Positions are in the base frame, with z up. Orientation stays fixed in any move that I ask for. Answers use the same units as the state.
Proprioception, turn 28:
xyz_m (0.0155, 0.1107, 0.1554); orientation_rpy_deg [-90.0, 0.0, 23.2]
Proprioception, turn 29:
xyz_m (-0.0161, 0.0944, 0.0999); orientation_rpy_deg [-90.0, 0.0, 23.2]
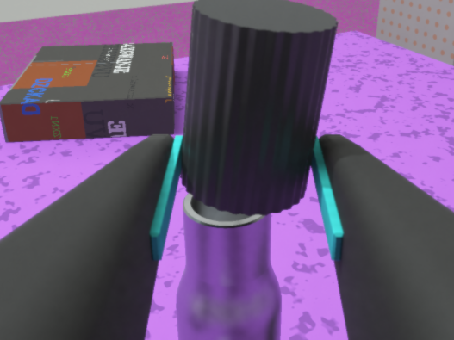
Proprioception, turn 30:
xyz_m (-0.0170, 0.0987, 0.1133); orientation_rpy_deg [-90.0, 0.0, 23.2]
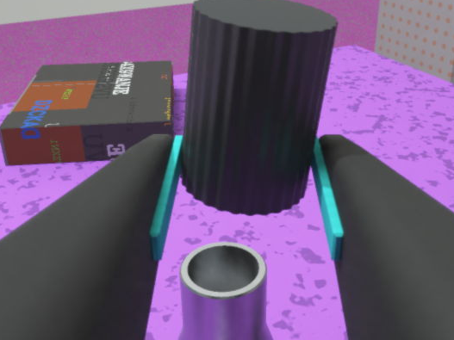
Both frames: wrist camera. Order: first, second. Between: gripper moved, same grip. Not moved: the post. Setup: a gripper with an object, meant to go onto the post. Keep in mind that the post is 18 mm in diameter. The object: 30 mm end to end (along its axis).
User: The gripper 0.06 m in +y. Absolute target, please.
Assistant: (-0.0170, 0.1587, 0.1133)

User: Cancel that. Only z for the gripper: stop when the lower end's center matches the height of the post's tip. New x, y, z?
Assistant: (-0.0170, 0.0987, 0.0900)
